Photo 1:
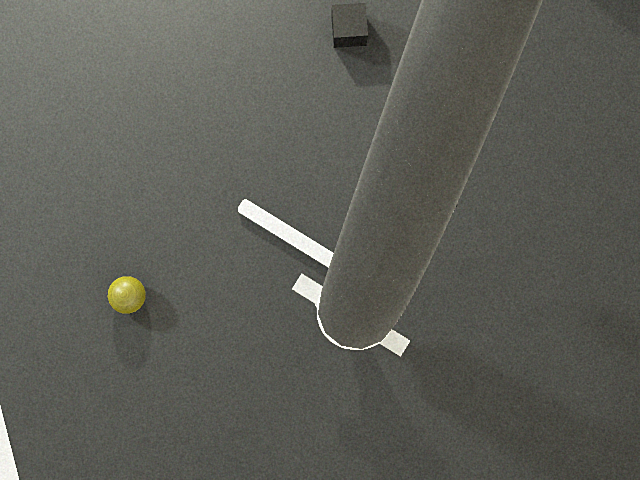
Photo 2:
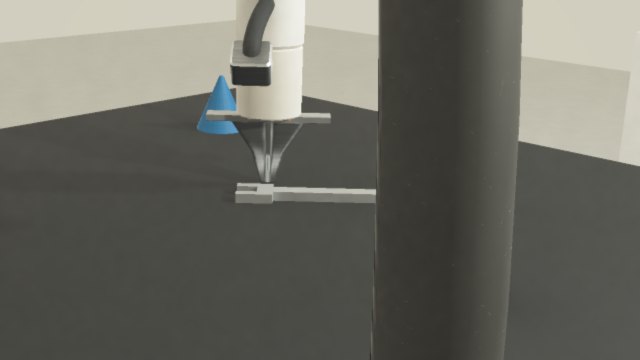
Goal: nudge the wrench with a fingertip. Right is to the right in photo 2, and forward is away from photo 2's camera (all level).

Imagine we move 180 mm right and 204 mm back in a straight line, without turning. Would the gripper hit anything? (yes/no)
yes
